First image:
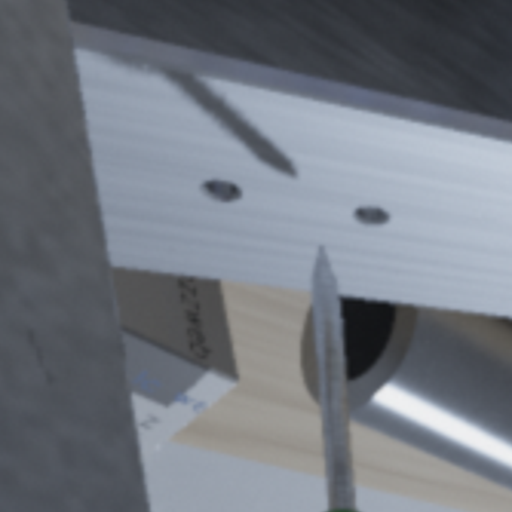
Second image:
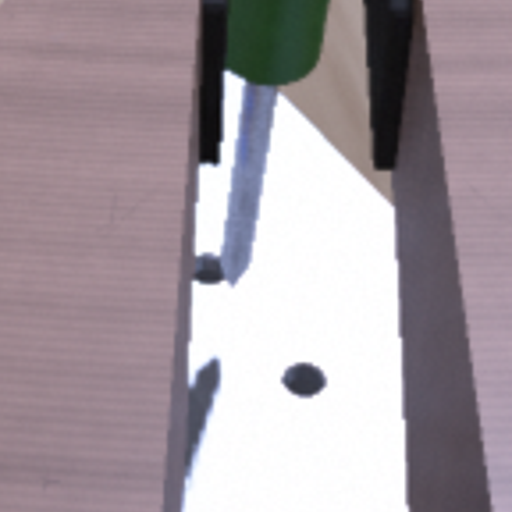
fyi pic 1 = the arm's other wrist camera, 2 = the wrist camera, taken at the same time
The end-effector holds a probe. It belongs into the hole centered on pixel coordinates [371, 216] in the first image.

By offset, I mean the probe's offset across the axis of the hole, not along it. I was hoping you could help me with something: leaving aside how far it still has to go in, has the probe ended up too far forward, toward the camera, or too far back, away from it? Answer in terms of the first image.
forward
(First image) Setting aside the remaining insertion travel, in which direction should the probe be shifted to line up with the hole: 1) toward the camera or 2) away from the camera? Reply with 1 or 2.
2
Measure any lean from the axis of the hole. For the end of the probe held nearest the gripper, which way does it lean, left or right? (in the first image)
left
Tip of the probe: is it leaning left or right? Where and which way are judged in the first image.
Right.
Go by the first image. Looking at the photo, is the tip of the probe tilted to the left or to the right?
To the right.
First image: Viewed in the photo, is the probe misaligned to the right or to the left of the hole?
Left
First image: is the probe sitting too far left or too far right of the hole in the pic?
too far left
